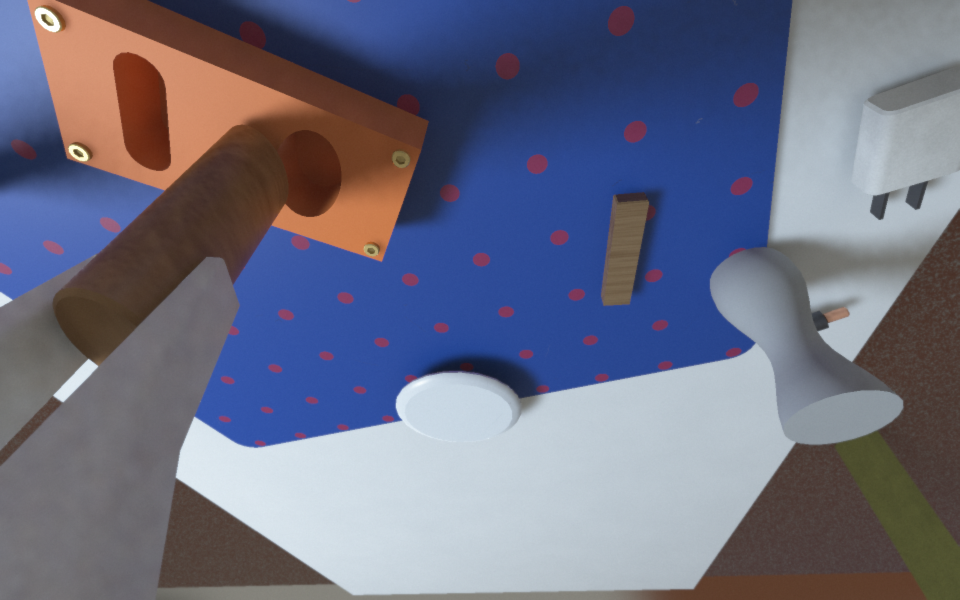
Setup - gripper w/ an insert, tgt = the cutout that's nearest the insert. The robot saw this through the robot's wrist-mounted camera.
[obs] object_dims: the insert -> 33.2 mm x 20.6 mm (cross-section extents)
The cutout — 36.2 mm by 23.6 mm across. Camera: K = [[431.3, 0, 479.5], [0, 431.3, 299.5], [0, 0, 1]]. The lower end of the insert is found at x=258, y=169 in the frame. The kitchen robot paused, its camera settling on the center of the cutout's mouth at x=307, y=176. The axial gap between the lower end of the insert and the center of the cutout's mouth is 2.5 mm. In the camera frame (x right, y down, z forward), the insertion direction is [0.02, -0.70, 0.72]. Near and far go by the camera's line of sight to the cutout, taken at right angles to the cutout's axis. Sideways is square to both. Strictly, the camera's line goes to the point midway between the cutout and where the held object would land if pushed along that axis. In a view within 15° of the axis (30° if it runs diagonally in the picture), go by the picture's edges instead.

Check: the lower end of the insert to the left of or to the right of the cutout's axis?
left
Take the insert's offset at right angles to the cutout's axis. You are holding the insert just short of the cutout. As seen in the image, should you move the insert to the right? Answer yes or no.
Yes
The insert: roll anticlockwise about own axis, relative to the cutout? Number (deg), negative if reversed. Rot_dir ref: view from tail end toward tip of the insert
19.2
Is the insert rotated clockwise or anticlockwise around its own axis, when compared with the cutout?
anticlockwise
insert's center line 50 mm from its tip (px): x=186, y=258
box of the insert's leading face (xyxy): [228, 127, 286, 207]
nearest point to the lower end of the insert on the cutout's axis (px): x=305, y=180
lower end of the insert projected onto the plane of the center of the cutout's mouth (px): x=261, y=166
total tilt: 0.0°
